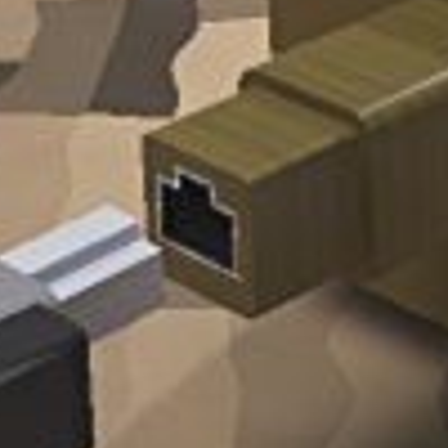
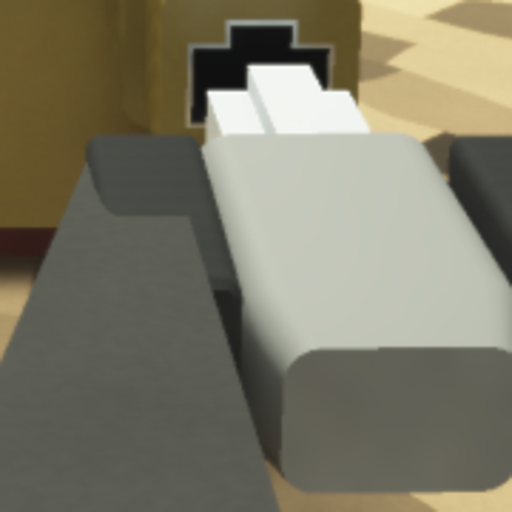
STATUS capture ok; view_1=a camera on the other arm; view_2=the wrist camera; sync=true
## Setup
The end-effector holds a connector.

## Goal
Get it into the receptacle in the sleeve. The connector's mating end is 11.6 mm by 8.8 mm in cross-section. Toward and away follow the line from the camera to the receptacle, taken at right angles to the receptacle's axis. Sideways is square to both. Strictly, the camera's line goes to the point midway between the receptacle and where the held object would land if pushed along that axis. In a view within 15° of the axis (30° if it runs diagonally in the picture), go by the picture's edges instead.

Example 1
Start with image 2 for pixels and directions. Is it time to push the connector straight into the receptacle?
Yes. It's lined up and straight, so push it straight in.
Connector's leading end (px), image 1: (128, 258)
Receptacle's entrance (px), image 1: (197, 226)
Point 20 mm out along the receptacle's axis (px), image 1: (49, 295)
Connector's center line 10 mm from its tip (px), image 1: (54, 295)
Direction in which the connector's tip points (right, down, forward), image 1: [0.70, -0.27, 0.66]
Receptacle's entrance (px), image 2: (259, 86)
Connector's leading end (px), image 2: (275, 127)
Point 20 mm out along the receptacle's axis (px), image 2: (297, 177)
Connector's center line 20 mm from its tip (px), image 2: (321, 233)
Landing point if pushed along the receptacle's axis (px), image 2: (258, 86)
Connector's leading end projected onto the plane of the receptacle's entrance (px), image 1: (196, 226)
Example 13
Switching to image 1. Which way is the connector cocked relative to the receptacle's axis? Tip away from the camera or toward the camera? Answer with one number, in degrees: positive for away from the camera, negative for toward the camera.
0
